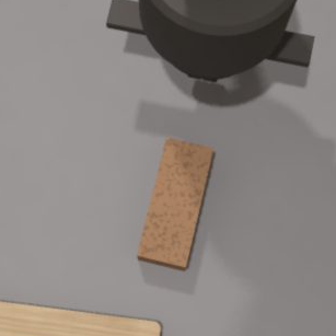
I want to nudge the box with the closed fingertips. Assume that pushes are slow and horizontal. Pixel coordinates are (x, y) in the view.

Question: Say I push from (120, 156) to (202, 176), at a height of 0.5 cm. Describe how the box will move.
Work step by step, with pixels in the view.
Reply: In the view, it goes mostly right.
The center of mass is at (175, 204).
The push's line passes above the center of mass.
Pushing right, above the center of mass, turns it clockwise.
Answer: It slides, and turns clockwise by about 45° (seen from above).
